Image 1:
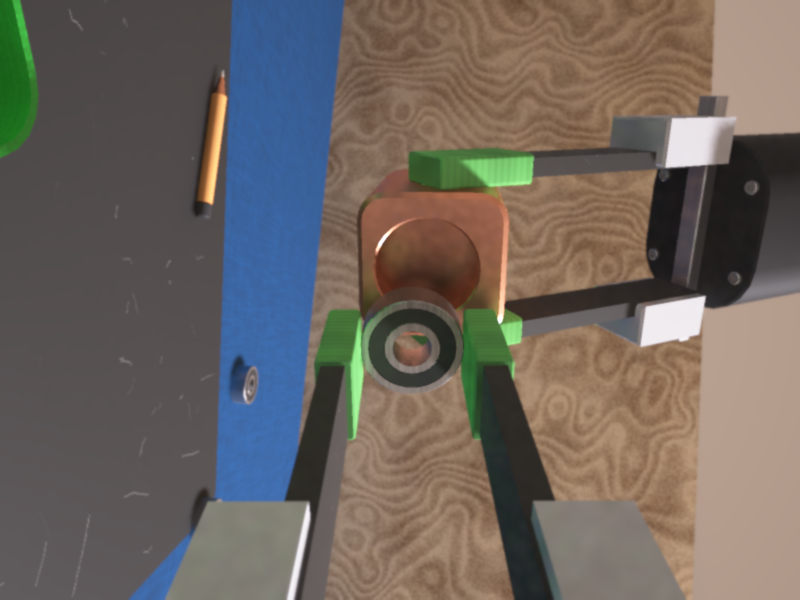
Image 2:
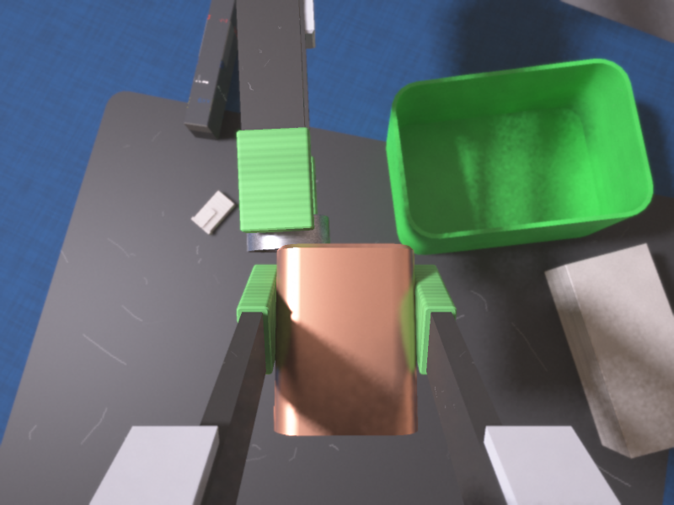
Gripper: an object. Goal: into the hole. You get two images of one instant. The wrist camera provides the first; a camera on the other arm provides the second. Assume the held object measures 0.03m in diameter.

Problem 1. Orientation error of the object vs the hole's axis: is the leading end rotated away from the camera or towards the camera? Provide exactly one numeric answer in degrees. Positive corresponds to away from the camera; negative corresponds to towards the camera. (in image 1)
-2

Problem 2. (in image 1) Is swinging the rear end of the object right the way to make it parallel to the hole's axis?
no

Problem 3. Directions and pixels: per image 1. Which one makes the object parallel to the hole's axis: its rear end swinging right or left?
left

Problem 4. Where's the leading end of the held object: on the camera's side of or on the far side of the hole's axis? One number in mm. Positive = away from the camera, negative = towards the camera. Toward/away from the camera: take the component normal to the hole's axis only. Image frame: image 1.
19.9

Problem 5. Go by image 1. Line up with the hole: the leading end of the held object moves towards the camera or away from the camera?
towards

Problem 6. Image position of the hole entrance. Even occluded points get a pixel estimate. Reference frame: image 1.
(426, 270)

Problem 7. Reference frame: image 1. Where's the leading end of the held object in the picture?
(411, 332)

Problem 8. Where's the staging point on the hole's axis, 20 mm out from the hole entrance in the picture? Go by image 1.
(422, 291)

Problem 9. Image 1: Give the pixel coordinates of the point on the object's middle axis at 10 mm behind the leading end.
(412, 347)

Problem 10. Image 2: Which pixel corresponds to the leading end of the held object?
(289, 250)

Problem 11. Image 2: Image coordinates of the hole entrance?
(343, 253)

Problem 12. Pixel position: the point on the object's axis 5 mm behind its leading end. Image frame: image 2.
(288, 236)

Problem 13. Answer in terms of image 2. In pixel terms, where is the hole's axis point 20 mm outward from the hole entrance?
(342, 198)

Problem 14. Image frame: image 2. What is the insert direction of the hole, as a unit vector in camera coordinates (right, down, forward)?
[0.00, 0.99, -0.13]

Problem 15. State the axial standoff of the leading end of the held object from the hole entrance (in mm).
1.7

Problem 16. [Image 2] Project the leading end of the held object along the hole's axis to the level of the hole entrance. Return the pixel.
(289, 254)

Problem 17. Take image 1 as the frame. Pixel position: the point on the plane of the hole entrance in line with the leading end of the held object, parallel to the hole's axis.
(412, 330)

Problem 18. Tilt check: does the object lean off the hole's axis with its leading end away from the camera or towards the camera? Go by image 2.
away

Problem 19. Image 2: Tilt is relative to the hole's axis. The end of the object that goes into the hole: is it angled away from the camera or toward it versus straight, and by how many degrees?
Away from the camera, 5°

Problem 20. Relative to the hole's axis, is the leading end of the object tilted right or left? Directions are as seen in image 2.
right

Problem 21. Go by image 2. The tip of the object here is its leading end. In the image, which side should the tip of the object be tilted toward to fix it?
Left
